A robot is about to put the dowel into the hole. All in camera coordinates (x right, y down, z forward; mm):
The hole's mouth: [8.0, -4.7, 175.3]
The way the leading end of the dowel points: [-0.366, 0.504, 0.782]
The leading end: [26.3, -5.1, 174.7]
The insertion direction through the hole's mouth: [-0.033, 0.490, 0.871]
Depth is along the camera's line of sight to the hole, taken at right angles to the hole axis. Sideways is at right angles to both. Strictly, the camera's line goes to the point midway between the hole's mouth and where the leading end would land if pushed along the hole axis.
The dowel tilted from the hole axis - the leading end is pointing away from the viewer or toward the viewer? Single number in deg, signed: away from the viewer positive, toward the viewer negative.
-8
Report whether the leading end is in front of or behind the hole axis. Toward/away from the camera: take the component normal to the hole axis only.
behind
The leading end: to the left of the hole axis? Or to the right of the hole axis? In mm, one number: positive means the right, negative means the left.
18
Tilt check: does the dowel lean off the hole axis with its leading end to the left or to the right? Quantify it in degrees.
18° left
